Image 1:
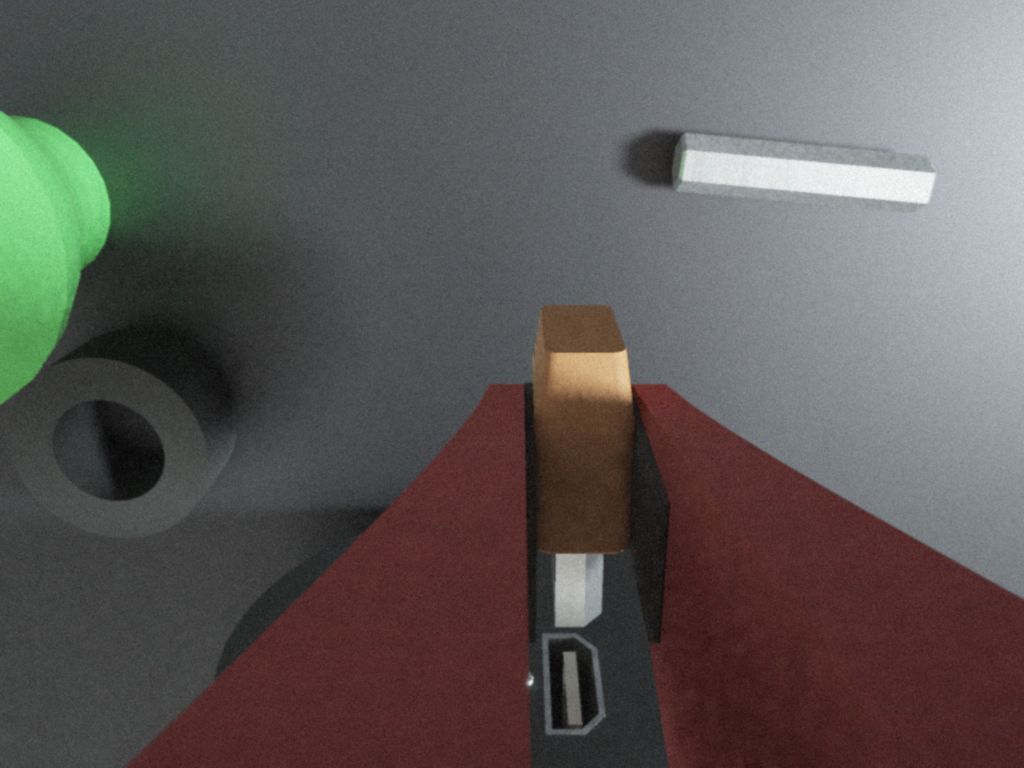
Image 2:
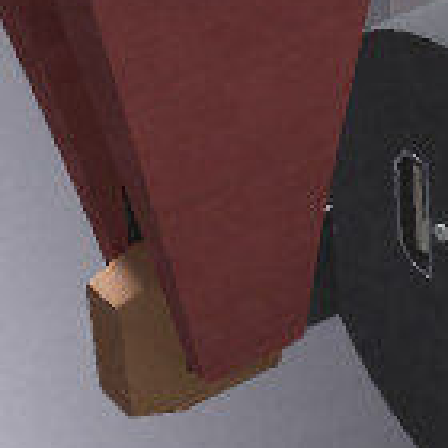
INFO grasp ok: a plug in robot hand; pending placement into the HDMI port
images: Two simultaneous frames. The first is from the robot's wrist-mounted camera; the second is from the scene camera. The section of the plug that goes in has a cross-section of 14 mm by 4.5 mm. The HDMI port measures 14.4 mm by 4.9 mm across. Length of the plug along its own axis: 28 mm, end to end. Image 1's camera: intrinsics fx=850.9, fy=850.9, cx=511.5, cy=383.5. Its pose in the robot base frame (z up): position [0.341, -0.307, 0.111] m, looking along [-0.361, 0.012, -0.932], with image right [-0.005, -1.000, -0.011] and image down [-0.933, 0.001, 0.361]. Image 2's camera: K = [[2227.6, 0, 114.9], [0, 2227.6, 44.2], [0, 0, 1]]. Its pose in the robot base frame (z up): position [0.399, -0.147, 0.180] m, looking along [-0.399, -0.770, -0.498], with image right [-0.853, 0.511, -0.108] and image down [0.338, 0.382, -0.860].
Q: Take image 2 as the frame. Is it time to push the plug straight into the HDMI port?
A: Yes. It's lined up and straight, so guide it straight in.
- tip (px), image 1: [574, 585]
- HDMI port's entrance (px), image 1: [572, 680]
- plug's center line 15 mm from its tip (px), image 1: [577, 452]
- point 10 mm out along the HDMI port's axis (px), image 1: [574, 601]
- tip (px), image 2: [325, 251]
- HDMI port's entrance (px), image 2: [413, 210]
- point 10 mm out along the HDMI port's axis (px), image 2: [339, 244]
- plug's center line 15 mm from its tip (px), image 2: [209, 304]
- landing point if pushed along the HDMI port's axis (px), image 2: [413, 210]
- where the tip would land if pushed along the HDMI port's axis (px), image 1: [572, 680]
